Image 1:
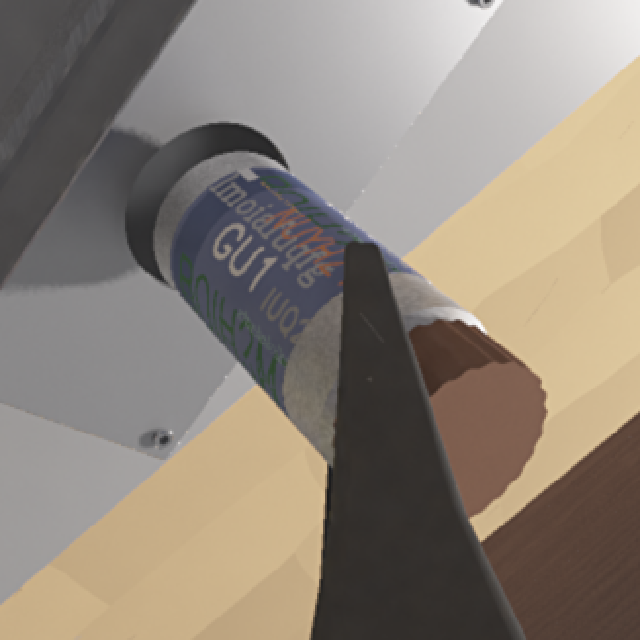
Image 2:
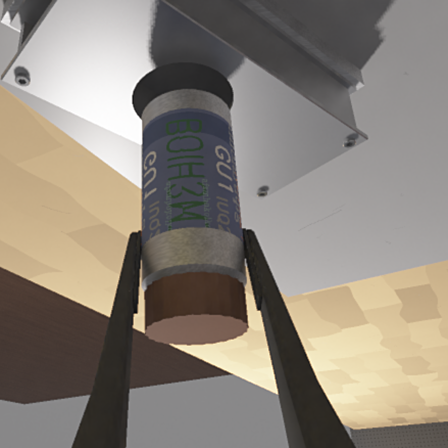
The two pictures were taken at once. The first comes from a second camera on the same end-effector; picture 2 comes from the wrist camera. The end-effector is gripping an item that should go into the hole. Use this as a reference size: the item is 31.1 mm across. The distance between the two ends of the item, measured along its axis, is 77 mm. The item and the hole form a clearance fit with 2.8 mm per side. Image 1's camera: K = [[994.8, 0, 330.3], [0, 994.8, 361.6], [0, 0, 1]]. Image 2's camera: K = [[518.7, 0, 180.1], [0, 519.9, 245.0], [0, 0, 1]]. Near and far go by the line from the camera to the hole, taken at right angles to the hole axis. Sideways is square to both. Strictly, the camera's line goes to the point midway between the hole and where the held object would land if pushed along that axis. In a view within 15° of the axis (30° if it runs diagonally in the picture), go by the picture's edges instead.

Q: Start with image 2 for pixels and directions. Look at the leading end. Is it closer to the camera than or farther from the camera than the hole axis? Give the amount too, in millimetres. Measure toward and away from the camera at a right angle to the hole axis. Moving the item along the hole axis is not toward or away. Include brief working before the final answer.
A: Image 2: leading end at [185, 116], hole at [182, 101]
Image 1: leading end at [224, 224], hole at [212, 210]
Let g be the gap along the axis, d the offset away from image 2's camera, and s the offset to the right in image 2
s ≈ 0.9 mm
In image 2 it looks 5.2 mm out along the axis: 0.74 g + 0.67 d = 5.2
In image 1 it looks 0.2 mm across the axis (down is positive): -0.78 d - 0.63 s = 0.2
Solving: g = 7.9 mm, d = -1.0 mm
Answer: Closer, 1.0 mm

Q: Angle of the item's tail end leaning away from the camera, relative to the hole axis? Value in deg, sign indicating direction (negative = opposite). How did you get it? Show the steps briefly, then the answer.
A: If it were straight, the item would be seen about 50° from end-on
It's seen about 50° from end-on
Its tail end leans 50 - 50 = 0°
Answer: 0
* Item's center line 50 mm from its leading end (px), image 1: [362, 354]
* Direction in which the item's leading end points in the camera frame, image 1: [-0.51, -0.51, 0.69]
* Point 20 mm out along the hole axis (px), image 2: [184, 146]
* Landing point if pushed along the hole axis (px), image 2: [185, 99]
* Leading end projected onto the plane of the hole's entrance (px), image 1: [207, 207]
